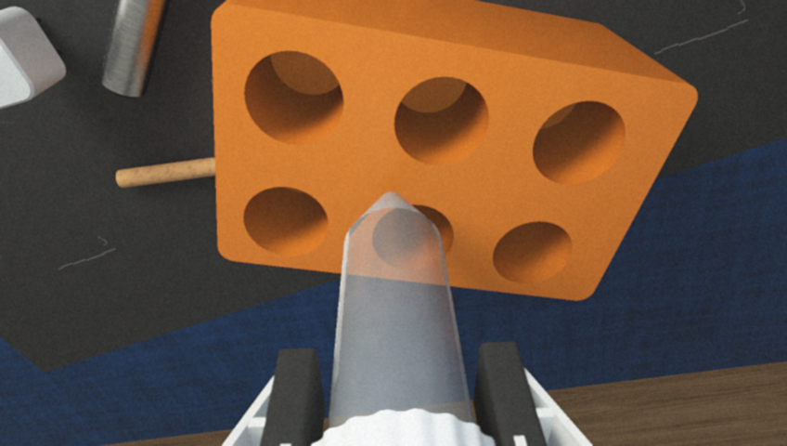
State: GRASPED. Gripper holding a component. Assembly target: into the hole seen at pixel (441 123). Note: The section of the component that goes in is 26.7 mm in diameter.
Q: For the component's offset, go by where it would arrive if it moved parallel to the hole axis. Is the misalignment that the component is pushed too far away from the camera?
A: Yes
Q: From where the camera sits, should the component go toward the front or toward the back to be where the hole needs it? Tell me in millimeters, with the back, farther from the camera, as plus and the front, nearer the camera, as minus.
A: -21.1 mm
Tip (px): [391, 200]
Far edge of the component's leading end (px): [392, 209]
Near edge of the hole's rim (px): [437, 77]
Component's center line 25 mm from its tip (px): [393, 250]
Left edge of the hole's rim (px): [394, 130]
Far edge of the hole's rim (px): [445, 164]
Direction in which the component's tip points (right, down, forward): [-0.03, -0.57, 0.82]
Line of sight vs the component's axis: 33°
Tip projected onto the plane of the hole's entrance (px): [390, 192]
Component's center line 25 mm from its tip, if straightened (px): [393, 250]
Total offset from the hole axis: 27.8 mm
